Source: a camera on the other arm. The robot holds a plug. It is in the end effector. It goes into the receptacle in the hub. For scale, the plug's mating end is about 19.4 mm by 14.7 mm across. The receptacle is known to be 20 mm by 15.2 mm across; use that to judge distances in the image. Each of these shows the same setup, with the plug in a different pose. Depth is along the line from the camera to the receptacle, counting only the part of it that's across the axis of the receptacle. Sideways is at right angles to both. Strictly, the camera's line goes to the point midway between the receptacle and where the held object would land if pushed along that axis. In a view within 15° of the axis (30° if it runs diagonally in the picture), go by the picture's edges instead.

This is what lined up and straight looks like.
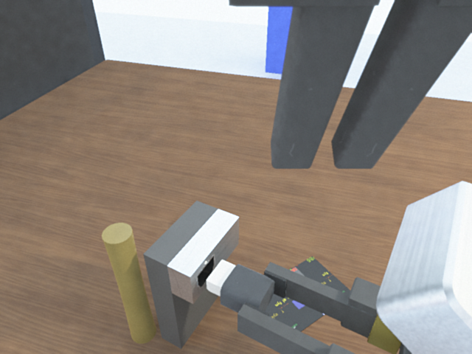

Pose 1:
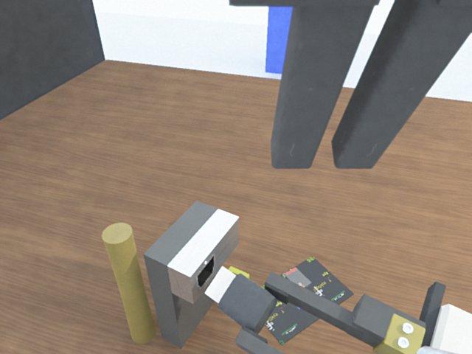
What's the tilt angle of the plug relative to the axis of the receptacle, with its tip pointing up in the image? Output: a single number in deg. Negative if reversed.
9
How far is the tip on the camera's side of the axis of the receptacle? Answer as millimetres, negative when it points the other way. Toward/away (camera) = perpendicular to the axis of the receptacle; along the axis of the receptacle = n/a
6.6
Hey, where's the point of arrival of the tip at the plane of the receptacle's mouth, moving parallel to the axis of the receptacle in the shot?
[201, 274]
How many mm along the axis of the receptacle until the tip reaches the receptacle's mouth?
11.9 mm

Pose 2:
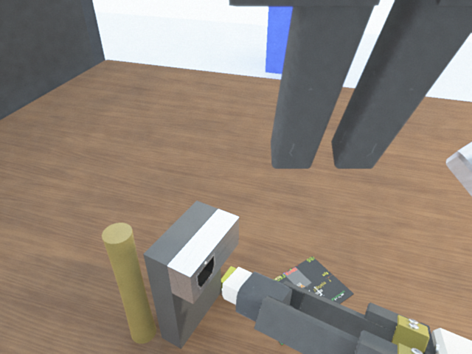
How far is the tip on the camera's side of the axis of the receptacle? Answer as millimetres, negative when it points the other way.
0.1
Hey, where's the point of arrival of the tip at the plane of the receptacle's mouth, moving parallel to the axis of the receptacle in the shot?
[206, 272]
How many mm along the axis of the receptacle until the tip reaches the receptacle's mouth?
18.6 mm

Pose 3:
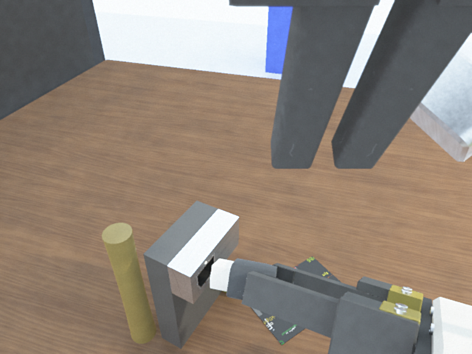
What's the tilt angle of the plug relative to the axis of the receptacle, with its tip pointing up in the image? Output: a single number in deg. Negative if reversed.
-13
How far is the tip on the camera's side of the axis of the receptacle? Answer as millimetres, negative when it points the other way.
14.1
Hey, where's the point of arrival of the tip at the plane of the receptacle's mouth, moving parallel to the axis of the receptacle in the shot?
[200, 266]
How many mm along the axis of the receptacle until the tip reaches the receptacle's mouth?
10.6 mm

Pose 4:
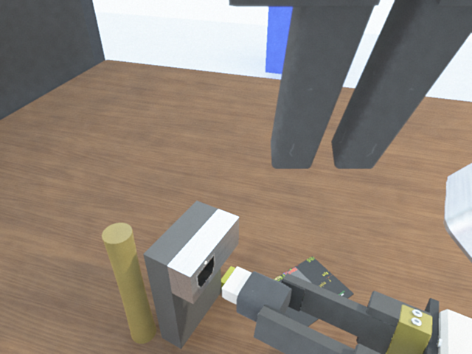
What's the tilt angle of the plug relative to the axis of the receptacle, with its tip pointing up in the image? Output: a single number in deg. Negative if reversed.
0
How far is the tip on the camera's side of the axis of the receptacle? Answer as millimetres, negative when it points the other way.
-0.2
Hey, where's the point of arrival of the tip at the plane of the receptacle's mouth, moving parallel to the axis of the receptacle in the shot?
[206, 273]
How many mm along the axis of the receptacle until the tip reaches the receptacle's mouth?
18.3 mm

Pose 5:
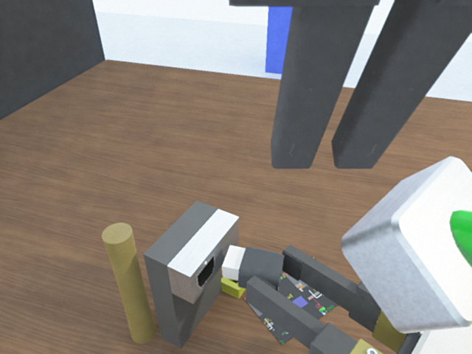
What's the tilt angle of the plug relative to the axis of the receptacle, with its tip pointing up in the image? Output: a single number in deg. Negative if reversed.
-11
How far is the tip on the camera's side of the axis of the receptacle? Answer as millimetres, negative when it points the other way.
-6.9
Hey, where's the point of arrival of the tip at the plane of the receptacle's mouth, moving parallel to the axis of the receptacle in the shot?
[216, 258]
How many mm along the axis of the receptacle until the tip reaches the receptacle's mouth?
7.6 mm

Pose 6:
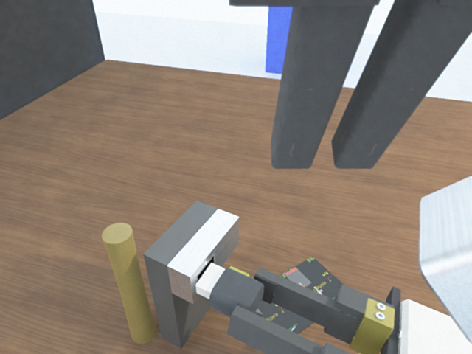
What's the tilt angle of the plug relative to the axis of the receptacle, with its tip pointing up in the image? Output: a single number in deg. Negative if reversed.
0
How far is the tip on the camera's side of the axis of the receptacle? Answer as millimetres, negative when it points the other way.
0.9
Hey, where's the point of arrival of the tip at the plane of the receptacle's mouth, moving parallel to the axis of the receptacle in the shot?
[202, 279]
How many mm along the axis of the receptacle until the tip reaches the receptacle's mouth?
1.2 mm

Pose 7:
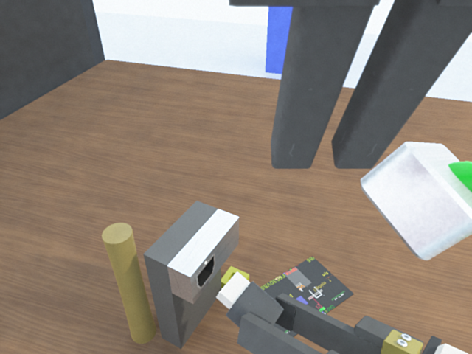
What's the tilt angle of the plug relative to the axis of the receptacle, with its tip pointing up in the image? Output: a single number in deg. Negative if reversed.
15
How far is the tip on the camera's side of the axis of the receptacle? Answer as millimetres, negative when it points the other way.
-2.8
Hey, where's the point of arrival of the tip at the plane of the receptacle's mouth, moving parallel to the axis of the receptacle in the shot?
[206, 276]
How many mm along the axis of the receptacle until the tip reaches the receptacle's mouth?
15.4 mm
